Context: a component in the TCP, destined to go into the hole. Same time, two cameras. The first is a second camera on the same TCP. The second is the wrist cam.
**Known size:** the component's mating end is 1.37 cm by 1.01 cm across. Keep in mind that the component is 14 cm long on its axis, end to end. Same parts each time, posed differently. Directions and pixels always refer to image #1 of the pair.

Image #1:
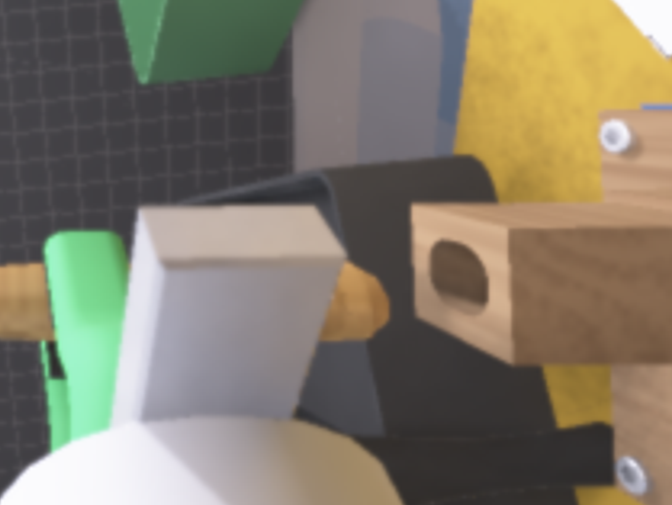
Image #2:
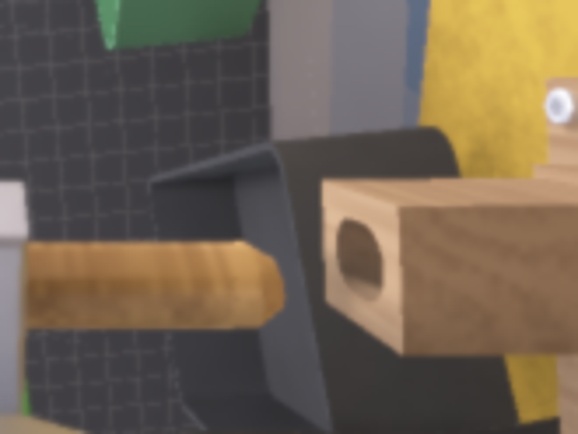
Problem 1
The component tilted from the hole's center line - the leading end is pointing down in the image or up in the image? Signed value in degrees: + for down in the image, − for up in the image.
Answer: 0
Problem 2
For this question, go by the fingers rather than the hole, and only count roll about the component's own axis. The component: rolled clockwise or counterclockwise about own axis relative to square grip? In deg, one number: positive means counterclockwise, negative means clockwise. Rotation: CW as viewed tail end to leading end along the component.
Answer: 0
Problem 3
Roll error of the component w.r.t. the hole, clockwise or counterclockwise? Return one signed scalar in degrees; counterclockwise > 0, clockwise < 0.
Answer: -31
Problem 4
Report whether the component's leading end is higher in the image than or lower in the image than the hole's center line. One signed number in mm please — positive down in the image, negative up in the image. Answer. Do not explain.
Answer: 3.5
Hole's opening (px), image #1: (456, 276)
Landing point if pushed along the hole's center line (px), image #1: (444, 298)

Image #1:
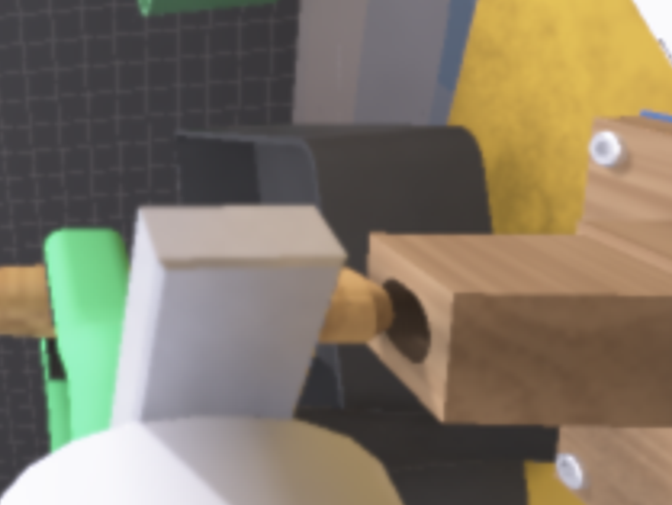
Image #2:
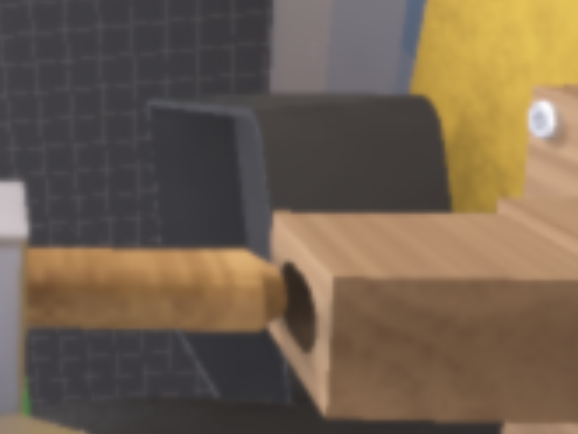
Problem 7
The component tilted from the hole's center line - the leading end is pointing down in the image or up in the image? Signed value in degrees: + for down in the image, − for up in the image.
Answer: 0
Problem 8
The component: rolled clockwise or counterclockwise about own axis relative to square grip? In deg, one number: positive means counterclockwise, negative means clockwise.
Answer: 19
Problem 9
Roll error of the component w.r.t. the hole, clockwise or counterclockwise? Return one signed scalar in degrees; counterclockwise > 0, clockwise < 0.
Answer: -3
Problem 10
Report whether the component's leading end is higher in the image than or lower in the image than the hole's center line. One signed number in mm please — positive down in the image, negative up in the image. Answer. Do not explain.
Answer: -2.2
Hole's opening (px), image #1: (403, 319)
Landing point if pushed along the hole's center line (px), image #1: (388, 305)

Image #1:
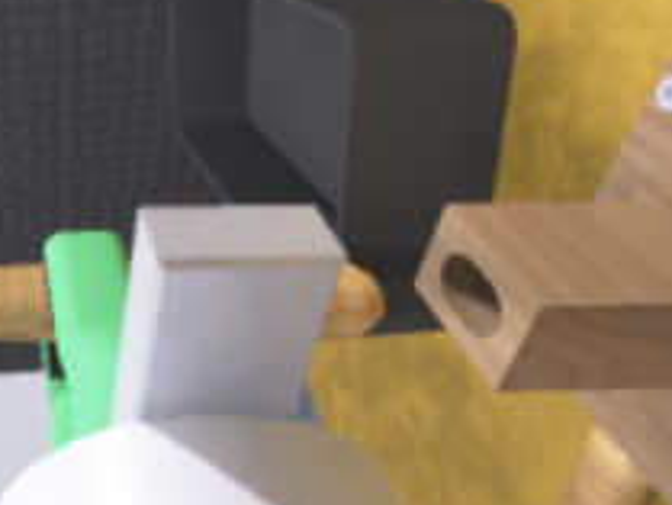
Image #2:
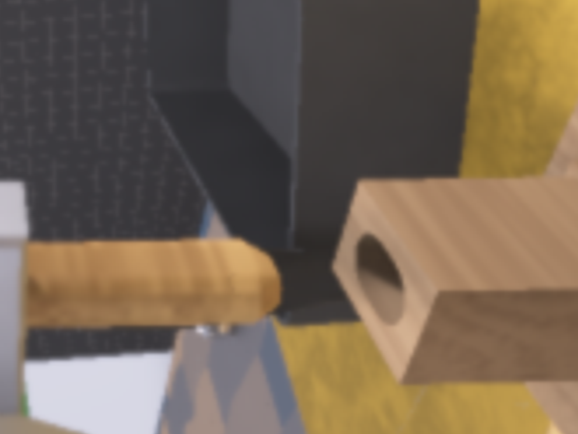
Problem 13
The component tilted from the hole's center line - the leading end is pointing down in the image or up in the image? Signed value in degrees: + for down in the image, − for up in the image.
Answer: 0
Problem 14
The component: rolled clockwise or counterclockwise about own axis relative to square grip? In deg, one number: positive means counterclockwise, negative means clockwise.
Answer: 0
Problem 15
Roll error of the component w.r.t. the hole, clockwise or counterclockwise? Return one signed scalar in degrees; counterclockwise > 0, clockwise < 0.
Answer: 0
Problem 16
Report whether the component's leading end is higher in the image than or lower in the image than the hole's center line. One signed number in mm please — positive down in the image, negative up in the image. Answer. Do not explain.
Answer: 0.0
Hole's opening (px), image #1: (469, 294)
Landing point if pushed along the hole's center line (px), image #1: (469, 294)
